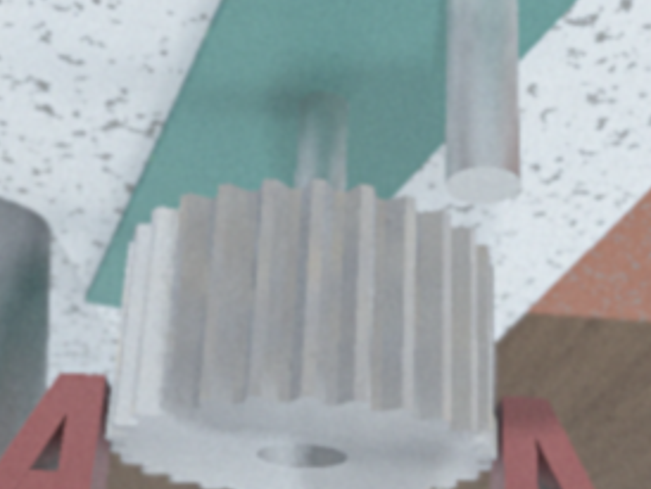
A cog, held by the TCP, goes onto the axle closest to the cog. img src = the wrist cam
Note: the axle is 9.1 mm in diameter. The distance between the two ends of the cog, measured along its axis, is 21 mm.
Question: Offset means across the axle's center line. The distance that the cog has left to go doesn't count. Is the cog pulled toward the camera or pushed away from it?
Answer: pulled
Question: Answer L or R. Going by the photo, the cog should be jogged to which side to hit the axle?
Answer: R
